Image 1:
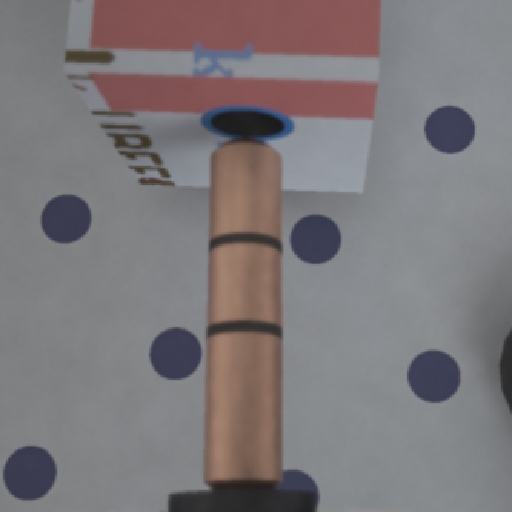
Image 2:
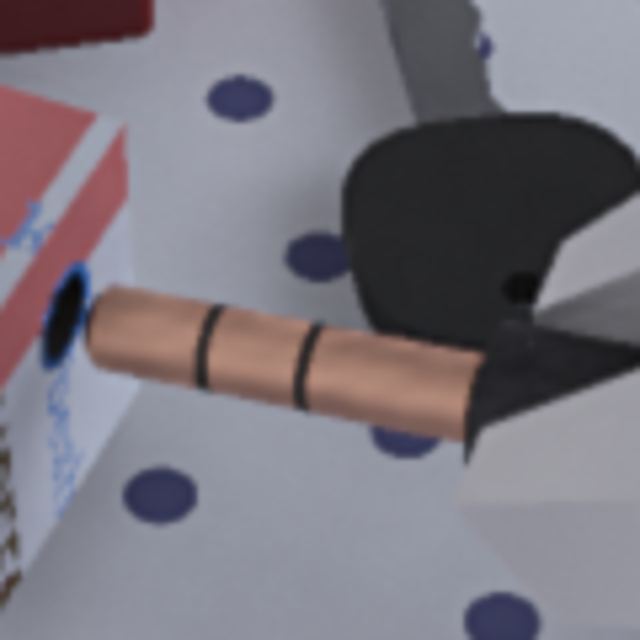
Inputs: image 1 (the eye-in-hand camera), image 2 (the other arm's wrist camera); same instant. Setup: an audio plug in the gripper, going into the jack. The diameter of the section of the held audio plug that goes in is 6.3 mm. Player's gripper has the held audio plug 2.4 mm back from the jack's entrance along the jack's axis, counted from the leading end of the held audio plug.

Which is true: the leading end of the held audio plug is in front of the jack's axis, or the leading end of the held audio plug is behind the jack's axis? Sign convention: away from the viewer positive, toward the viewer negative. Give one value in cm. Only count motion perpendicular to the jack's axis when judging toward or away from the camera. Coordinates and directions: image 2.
0.0
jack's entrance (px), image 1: [247, 124]
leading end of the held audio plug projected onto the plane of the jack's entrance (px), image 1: [247, 123]
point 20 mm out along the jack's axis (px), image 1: [234, 345]
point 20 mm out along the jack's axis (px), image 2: [319, 397]
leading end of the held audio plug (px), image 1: [246, 149]
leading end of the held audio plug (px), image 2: [94, 324]
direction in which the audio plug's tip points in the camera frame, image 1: [-0.01, -0.96, 0.27]
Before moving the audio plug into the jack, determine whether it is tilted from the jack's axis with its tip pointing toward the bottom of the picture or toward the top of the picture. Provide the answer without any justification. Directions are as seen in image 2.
down
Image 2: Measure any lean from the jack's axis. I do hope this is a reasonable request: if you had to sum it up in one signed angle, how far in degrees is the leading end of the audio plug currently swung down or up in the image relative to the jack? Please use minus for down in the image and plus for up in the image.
-6°
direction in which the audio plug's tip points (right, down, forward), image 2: [-0.94, -0.20, 0.29]
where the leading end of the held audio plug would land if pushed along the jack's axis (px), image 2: [64, 315]
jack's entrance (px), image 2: [64, 316]
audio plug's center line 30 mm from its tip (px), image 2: [490, 403]
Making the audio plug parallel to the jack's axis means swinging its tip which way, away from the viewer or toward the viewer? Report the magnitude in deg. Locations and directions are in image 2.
toward, 2°
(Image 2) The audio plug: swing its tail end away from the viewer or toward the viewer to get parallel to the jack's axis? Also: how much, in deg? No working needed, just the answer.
away, 2°
